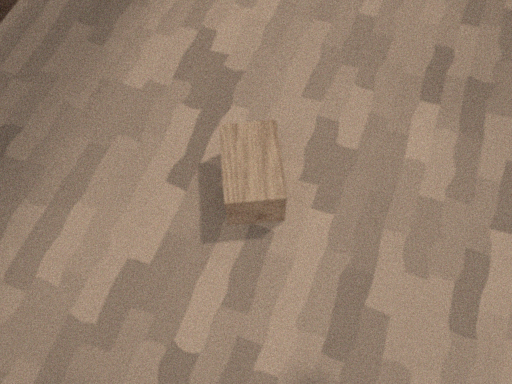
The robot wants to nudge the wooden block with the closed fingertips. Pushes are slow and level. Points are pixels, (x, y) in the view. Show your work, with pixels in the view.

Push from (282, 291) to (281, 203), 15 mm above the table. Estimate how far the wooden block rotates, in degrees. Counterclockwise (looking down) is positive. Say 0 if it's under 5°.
Center of mass: (252, 172)
Looking along the push, its line passes 17 mm right of the center of mass.
Pushing on the right turns it counterclockwise.
Answer: 11
